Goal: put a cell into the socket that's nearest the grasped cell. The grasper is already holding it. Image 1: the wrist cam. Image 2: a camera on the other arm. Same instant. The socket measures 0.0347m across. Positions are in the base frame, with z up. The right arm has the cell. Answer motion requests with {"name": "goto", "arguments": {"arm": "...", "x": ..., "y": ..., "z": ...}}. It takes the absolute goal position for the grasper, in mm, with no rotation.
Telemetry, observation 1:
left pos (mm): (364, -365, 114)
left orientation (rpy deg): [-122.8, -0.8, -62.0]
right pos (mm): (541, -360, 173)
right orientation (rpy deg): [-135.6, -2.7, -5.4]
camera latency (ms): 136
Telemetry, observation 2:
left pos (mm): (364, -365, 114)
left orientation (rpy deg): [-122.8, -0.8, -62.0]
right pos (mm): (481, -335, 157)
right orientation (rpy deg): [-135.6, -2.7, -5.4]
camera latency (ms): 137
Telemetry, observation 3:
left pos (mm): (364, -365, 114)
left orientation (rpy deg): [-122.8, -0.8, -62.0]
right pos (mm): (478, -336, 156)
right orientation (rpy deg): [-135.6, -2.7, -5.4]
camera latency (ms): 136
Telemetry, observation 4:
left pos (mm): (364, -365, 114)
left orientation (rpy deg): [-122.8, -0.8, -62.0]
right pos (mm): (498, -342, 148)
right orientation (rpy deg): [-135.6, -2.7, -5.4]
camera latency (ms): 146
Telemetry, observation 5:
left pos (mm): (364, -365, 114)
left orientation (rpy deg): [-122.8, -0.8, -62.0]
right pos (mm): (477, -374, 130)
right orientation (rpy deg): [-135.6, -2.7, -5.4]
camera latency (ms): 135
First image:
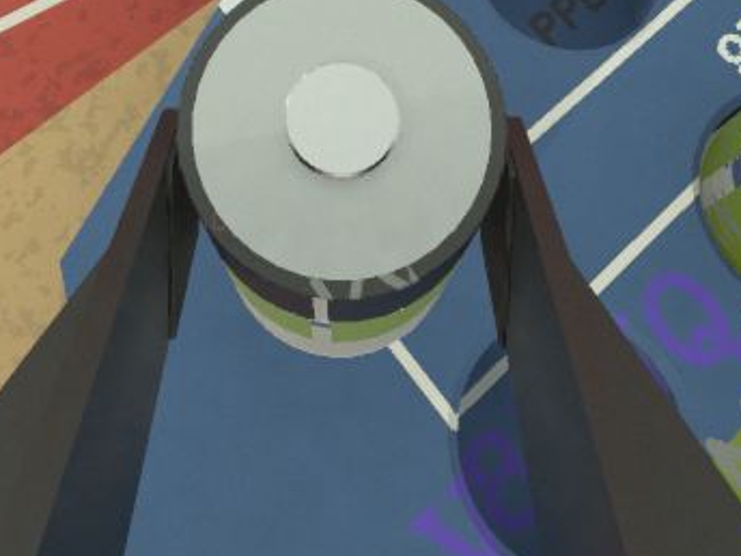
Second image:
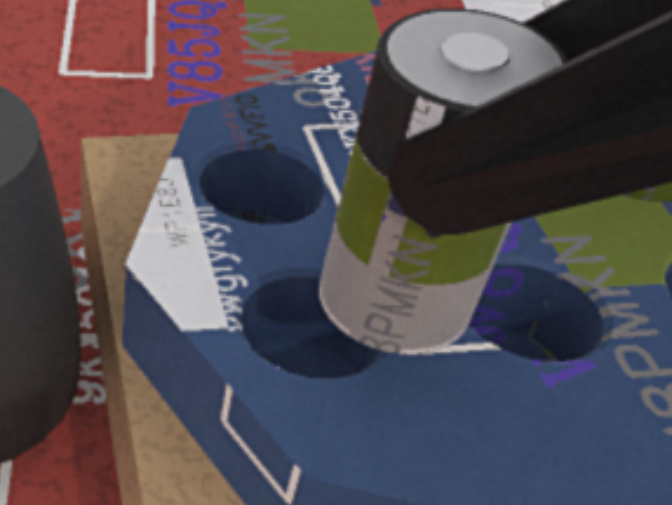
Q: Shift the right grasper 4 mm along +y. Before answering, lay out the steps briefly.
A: Now at (477, -374, 130)
Move by (0, 4, 0)
x: 477 + 0 = 477
y: -374 + 4 = -370
z: 130 + 0 = 130
Answer: {"name": "goto", "arguments": {"arm": "right", "x": 477, "y": -370, "z": 130}}
